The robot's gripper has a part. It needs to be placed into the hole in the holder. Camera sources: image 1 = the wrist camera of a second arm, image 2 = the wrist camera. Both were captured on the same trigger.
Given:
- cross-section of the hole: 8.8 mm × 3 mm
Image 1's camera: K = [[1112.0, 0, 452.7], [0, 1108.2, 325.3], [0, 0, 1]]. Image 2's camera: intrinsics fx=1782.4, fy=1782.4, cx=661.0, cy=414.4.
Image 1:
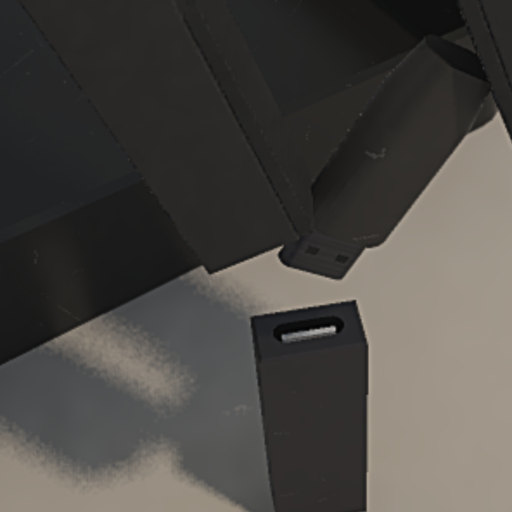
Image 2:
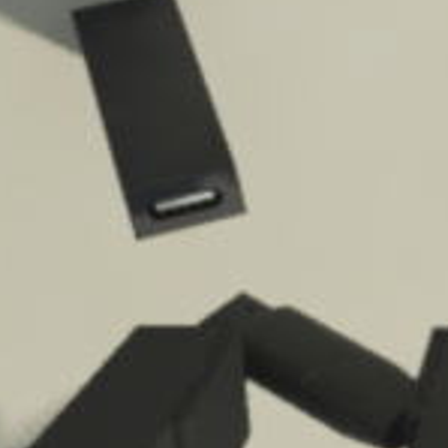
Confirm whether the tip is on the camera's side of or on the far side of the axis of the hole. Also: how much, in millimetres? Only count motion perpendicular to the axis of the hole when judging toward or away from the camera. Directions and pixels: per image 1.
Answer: Camera's side, 4.1 mm

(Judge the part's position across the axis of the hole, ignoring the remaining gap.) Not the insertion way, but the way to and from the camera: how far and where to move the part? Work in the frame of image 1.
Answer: 4.1 mm farther from the camera

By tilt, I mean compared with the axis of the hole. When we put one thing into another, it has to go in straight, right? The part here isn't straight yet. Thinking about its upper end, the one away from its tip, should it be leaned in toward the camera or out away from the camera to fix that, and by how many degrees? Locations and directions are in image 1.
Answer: In toward the camera, 6.0 degrees.

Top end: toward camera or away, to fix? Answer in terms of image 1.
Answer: toward

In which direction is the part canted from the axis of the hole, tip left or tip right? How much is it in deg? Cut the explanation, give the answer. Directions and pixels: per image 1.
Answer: Left, 30.6 deg

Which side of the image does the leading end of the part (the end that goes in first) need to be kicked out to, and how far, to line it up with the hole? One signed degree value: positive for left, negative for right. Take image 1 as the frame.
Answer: -30.6°
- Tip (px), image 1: x=310, y=267
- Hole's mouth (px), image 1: x=308, y=328
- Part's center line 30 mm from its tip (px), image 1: x=461, y=58
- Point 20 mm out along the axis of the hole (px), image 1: x=302, y=214
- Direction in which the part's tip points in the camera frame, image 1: [-0.55, 0.64, 0.54]
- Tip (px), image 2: x=220, y=314
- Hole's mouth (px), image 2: x=186, y=204
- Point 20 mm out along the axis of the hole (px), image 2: x=220, y=310
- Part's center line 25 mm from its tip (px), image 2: x=377, y=404
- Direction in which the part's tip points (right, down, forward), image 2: [-0.79, -0.41, 0.45]
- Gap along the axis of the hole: 15.9 mm
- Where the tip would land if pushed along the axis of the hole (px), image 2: x=193, y=231
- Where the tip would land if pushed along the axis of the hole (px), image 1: x=314, y=354
